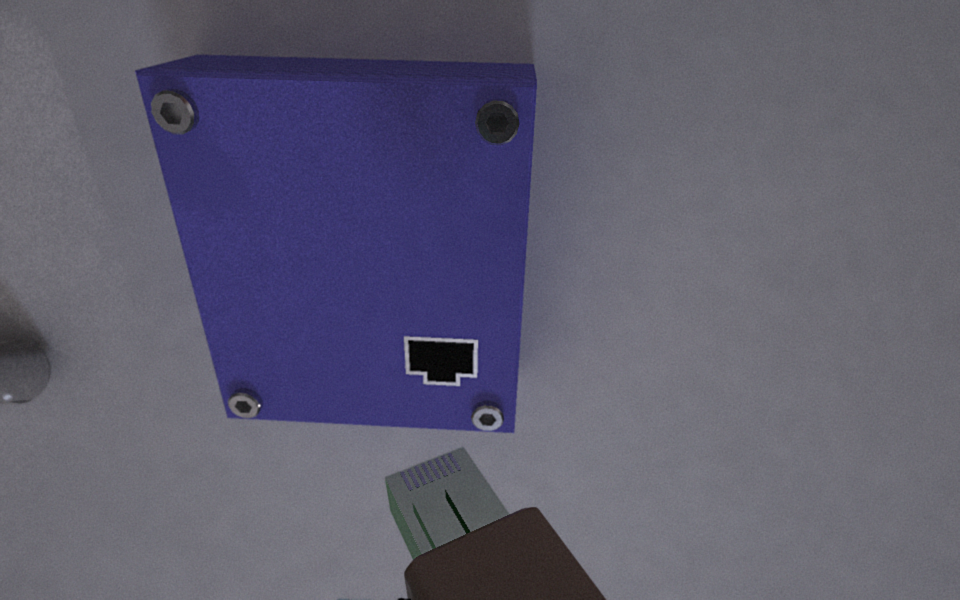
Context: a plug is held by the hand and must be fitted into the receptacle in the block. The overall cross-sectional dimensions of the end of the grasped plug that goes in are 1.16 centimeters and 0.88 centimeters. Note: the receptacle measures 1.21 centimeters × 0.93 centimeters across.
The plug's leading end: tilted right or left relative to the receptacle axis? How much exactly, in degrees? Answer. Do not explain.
30° left

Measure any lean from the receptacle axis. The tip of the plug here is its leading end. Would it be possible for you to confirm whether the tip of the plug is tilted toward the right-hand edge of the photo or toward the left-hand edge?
It is tilted toward the left-hand edge.

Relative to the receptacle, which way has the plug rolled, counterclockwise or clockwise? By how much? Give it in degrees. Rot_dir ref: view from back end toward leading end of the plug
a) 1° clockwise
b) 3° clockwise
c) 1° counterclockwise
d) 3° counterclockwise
d

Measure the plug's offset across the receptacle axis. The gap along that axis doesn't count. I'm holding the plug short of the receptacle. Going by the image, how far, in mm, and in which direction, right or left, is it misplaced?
1.2 mm, right

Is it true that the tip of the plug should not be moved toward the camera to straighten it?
No

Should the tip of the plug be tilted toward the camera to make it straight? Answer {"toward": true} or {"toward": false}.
{"toward": true}

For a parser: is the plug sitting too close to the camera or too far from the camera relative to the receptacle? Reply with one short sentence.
It is too close to the camera.

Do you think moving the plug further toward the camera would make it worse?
Yes

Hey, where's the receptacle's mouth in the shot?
(441, 357)

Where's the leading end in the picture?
(426, 477)

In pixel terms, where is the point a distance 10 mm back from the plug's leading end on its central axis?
(456, 530)

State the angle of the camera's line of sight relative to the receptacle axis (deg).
36

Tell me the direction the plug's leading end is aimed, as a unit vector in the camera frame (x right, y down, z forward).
[-0.46, -0.44, 0.77]

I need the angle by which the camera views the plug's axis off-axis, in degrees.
49

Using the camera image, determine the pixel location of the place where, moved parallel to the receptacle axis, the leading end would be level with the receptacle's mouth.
(448, 352)

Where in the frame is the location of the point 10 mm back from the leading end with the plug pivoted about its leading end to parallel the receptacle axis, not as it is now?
(415, 538)

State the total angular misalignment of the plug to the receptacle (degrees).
30
